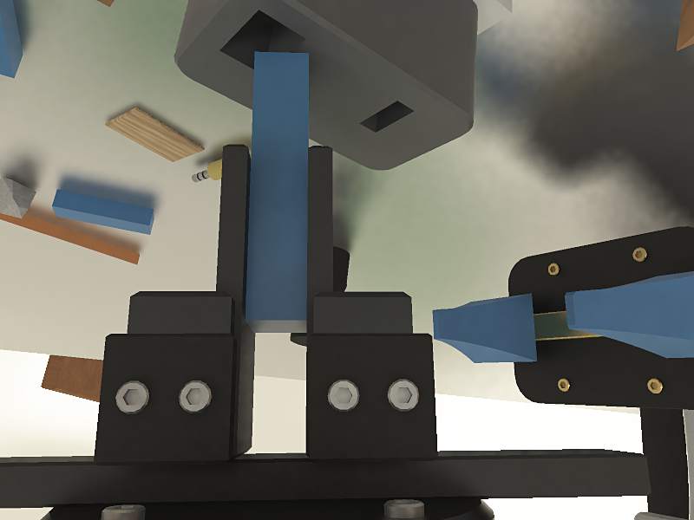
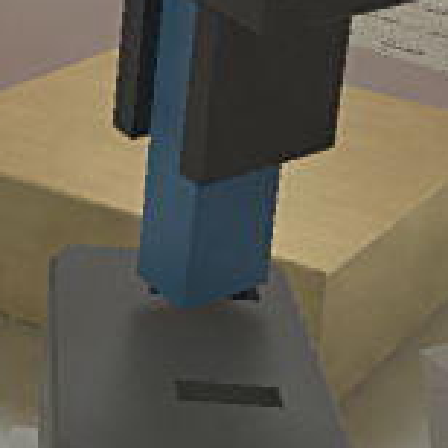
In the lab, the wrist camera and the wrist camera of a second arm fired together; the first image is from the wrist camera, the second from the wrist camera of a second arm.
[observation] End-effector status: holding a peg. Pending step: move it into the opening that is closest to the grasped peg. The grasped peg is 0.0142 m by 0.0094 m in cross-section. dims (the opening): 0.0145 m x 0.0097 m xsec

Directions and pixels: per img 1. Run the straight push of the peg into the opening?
Not yet. Swing the peg's rear end 8 degrees to the left and 3 degrees toward the viewer, pivoting on its tip. Turn it 35 degrees clockwise, as seen from its rear end. Move the peg 4.9 mm to the left and 3.3 mm toward the viewer. Then push it straight in.

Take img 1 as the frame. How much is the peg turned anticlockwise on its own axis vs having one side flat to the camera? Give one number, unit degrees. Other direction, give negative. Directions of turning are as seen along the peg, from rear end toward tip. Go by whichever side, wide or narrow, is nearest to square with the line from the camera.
+3
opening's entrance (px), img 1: (261, 44)
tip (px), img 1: (283, 75)
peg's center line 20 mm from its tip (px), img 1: (281, 174)
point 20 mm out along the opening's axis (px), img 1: (243, 140)
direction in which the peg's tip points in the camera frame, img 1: [-0.01, -0.97, 0.26]
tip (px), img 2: (201, 278)
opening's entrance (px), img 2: (201, 281)
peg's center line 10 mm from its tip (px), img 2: (209, 210)
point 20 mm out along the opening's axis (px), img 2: (213, 138)
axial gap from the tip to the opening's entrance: 2.9 mm
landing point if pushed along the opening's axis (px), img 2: (199, 299)
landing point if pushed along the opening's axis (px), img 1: (285, 62)

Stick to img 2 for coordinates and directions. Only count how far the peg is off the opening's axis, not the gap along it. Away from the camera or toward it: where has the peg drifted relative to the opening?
Toward it
